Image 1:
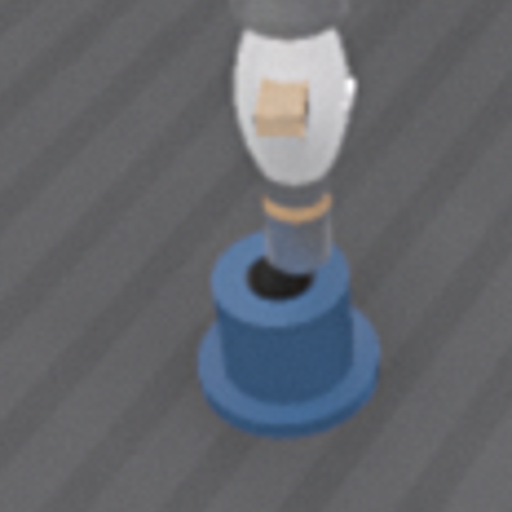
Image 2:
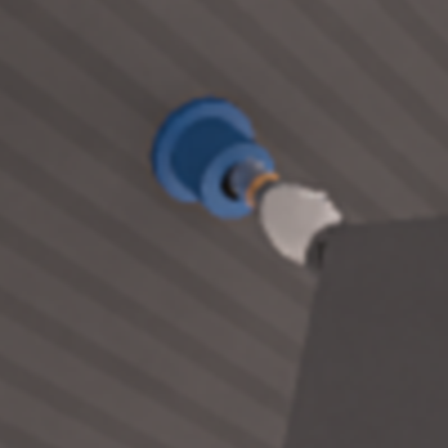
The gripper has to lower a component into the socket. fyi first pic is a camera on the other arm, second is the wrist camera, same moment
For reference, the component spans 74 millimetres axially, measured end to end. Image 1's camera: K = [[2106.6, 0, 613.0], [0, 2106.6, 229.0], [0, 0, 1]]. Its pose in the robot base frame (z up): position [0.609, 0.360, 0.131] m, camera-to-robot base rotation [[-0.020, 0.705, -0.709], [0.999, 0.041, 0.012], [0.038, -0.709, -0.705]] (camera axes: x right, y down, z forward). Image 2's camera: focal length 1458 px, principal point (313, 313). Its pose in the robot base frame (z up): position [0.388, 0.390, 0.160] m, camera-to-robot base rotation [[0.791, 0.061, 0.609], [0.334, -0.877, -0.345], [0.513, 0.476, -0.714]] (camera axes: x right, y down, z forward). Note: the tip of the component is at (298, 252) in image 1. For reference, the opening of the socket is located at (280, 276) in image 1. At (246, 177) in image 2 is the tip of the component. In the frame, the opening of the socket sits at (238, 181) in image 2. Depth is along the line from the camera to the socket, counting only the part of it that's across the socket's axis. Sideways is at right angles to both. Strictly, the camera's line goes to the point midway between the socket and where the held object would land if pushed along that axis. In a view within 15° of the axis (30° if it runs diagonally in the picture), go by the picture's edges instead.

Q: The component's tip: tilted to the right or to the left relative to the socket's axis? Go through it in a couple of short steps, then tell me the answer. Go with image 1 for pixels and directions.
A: Tip at (298, 252)
20 mm back along its center line: (290, 45)
If it were straight, that would be at (279, 56)
The difference has a component of 11.7 px to the right
At about 14.15 px/mm, that's 11.7 / 14.15 = 0.8 mm
Its rear end leans asin(0.8 / 20) = 2° that way, so its tip points to the left
So: Left
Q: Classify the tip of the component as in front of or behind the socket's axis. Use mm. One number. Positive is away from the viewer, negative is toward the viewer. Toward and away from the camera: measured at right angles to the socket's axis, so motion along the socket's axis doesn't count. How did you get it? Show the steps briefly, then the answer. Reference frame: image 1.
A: Image 1: tip at (298, 252), socket at (280, 276)
Image 2: tip at (246, 177), socket at (238, 181)
Let g be the gap along the axis, d the offset away from image 1's camera, and s the offset to the right in image 1
s ≈ 1.6 mm
In image 1 it looks 1.7 mm out along the axis: 0.7 g + 0.72 d = 1.7
In image 2 it looks 0.4 mm out along the axis: 0.63 g - 0.61 d - 0.48 s = 0.4
Solving: g = 2.1 mm, d = 0.3 mm
So: 0.3
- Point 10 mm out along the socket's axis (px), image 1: (270, 184)
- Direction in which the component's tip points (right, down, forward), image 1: [-0.07, 0.75, 0.66]
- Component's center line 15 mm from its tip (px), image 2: (300, 223)
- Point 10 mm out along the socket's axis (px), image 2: (276, 214)
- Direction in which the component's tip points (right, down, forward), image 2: [-0.47, -0.45, 0.76]
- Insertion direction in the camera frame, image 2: [-0.51, -0.48, 0.71]
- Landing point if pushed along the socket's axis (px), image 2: (238, 170)
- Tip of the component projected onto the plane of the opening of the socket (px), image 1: (300, 271)
